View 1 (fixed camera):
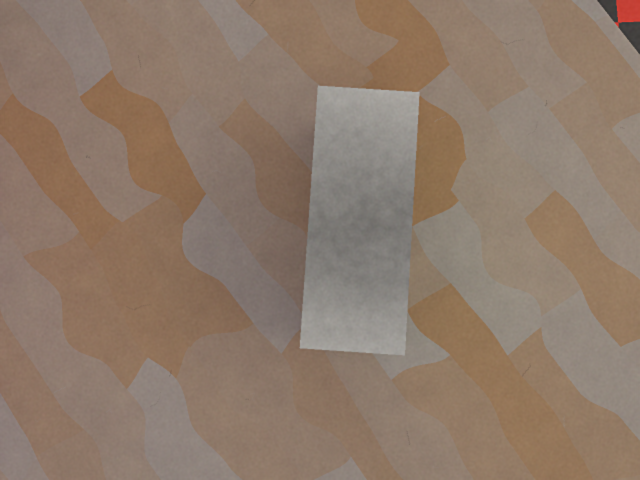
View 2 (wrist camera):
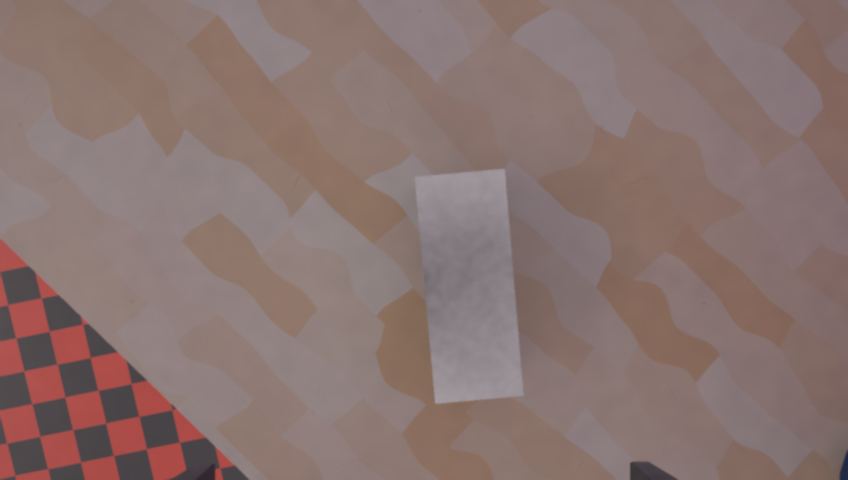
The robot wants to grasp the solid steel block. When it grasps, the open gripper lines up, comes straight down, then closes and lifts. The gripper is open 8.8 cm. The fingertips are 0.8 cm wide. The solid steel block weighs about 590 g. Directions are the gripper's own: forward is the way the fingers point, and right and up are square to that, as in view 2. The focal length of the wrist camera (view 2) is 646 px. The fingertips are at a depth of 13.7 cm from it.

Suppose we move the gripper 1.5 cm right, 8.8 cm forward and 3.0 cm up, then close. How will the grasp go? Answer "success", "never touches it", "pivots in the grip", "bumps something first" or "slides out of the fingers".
success

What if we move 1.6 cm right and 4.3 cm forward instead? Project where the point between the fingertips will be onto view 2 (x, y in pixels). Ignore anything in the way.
(479, 413)

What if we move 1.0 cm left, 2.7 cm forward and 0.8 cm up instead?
(384, 402)
